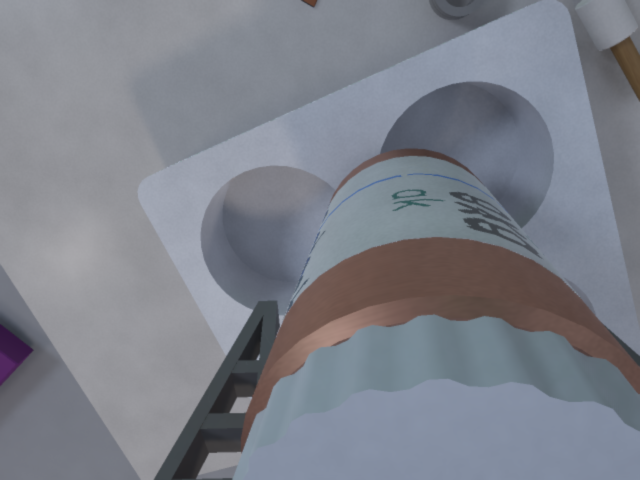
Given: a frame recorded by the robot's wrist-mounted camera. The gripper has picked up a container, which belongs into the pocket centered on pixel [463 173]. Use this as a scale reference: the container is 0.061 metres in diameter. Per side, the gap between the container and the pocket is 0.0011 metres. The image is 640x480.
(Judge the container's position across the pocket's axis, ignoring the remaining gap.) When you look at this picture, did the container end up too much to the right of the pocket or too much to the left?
left
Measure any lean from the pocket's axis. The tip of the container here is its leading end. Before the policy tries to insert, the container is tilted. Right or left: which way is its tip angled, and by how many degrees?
Right, 4.5 degrees
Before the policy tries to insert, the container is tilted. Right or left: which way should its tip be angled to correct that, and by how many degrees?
Left, 4.5 degrees
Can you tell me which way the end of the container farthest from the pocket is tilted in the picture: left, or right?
Left
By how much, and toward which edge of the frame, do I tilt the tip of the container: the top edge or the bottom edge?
1.7° toward the bottom edge
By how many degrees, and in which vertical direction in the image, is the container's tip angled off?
1.7° up
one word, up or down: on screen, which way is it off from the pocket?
down
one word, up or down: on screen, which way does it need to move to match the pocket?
up
